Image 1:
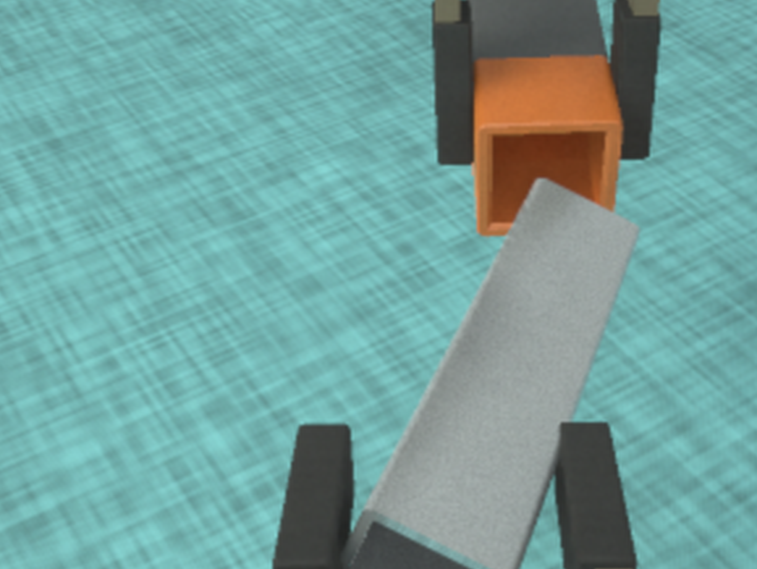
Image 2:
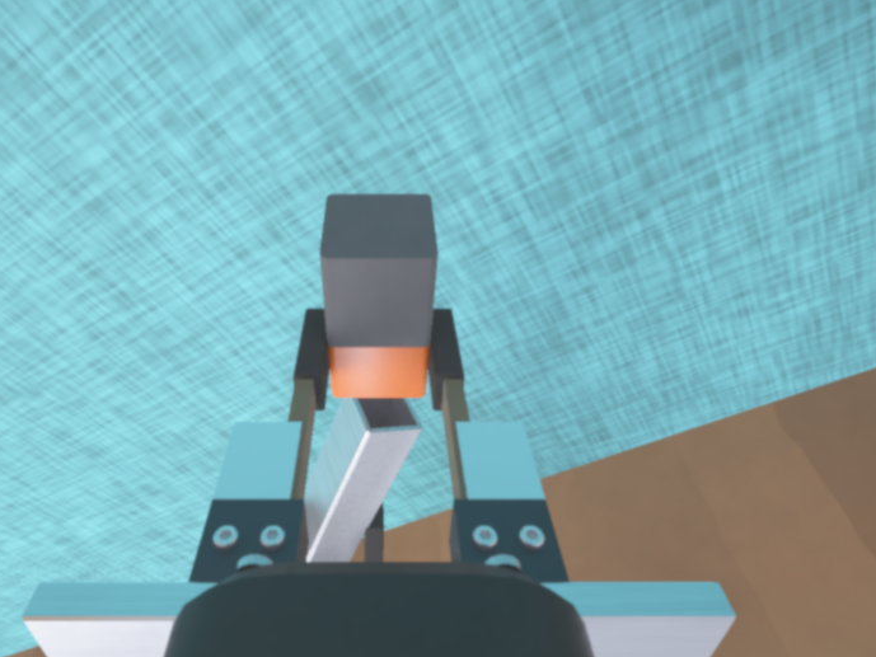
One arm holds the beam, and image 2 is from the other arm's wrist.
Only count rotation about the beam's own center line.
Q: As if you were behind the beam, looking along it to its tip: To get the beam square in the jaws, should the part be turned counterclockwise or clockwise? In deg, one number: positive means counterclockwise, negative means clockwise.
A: +21
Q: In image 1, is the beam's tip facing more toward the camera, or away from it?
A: Away
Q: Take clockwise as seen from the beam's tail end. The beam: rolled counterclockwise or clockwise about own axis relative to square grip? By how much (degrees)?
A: 21° clockwise
